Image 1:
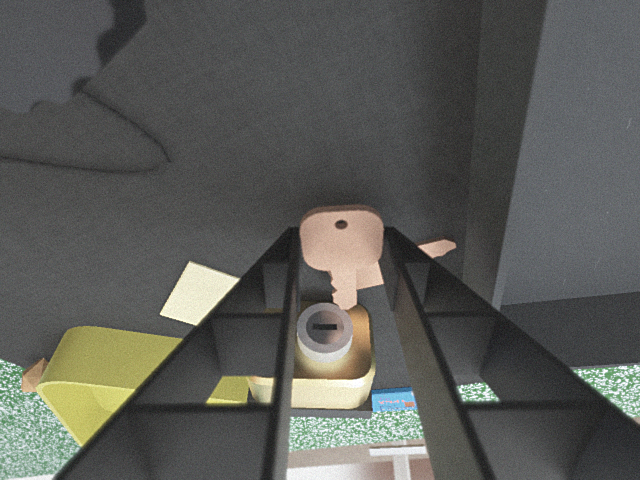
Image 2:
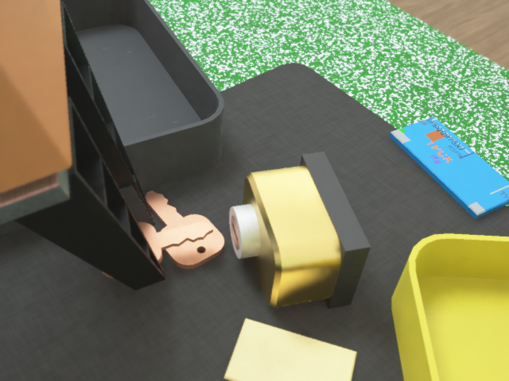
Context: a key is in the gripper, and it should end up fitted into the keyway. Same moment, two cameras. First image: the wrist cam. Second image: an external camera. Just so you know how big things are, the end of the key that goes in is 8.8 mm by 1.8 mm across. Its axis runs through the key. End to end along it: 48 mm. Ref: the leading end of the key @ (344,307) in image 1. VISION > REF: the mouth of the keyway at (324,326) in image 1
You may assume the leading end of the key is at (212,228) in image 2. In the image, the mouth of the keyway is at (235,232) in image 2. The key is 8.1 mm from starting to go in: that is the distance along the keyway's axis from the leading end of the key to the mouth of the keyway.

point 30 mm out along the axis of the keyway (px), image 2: (163,243)
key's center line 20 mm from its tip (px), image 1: (343,272)

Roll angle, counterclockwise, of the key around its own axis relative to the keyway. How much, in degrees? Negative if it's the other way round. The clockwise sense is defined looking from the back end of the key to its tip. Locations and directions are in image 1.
2
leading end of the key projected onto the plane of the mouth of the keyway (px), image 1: (343,318)

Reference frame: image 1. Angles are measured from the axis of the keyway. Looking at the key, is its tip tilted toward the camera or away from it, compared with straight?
toward

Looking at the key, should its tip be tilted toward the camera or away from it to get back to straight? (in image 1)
away
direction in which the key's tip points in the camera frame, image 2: [0.95, -0.23, 0.23]
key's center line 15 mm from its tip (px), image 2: (178,237)
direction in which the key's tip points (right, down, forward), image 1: [0.07, 0.72, 0.69]
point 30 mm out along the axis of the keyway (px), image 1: (326,281)

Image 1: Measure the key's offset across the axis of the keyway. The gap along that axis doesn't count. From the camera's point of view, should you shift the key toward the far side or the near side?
The near side
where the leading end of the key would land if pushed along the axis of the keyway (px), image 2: (230,225)

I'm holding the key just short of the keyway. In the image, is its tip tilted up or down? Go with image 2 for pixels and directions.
Up

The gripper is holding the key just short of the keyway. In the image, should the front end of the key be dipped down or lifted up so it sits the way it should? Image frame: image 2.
down
